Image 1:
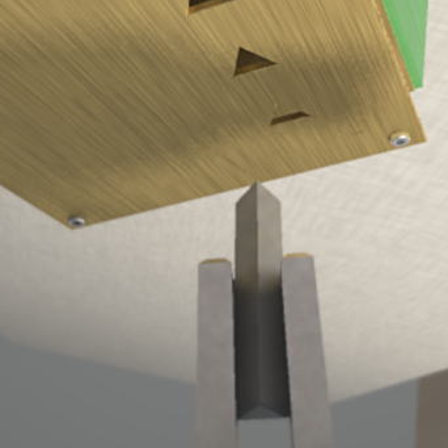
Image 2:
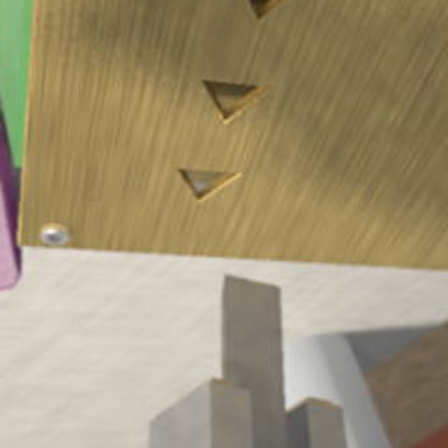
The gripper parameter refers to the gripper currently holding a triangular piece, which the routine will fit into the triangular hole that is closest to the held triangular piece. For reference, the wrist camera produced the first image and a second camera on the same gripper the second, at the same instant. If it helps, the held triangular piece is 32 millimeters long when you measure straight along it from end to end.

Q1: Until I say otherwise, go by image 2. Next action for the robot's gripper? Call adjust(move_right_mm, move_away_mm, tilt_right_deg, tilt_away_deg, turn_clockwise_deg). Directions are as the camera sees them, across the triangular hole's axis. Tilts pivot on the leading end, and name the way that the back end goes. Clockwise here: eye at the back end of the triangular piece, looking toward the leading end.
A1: adjust(0.1, -0.1, 2, -6, -21)
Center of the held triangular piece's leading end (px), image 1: (257, 193)
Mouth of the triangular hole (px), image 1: (250, 63)
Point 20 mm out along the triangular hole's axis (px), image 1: (255, 157)
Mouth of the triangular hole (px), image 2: (232, 97)
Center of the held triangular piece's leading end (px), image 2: (241, 285)
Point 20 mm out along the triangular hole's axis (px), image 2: (240, 233)
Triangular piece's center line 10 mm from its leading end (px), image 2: (243, 377)
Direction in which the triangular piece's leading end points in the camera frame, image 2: [-0.04, -0.83, 0.56]
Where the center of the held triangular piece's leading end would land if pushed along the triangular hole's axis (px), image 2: (232, 98)
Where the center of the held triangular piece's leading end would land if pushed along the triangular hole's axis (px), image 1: (250, 63)
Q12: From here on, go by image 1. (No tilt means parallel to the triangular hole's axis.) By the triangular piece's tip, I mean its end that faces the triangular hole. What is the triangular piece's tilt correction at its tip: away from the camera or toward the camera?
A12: The tip needs 6° toward the camera.
